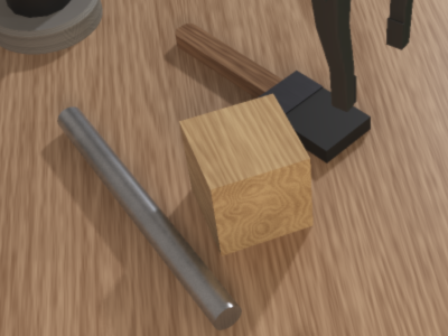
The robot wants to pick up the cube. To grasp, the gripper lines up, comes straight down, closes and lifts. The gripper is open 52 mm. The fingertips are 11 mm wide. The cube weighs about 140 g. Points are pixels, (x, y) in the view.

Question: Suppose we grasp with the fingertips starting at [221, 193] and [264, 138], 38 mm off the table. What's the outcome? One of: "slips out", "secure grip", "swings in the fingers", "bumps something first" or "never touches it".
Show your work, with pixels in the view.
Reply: Way in: a finger hits the cube at [223, 171].
Answer: bumps something first
